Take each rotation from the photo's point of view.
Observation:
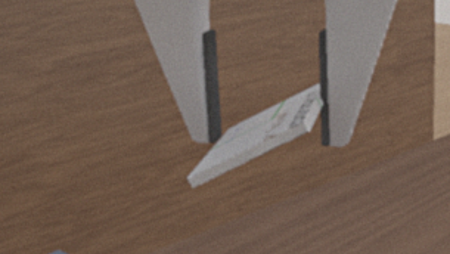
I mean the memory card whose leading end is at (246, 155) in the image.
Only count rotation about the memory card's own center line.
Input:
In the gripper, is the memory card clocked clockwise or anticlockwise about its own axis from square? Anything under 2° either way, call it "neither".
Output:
Anticlockwise

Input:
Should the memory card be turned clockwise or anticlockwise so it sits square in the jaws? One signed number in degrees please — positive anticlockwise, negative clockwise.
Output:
-27
